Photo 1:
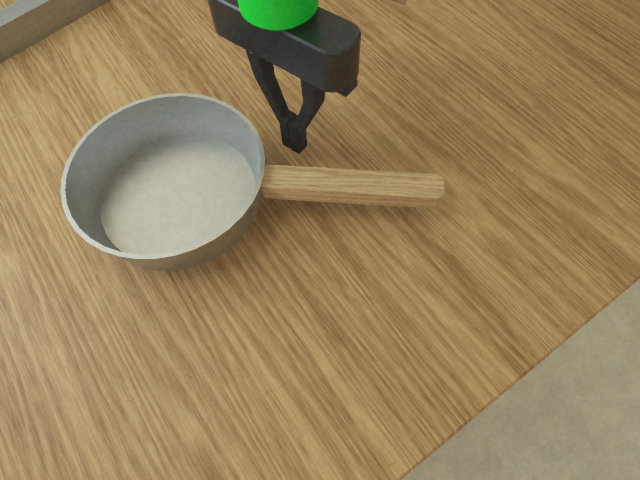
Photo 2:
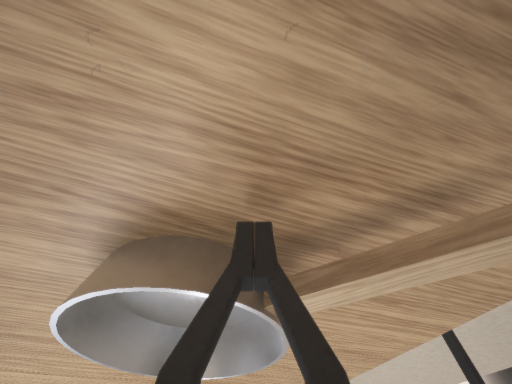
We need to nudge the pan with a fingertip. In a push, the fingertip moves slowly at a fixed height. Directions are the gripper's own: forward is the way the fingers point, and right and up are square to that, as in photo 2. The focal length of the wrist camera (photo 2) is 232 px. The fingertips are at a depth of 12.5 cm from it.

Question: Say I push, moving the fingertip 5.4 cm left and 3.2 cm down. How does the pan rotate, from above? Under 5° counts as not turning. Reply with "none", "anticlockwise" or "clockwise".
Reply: anticlockwise

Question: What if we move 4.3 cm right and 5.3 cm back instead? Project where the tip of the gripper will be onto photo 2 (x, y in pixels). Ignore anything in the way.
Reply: (373, 340)
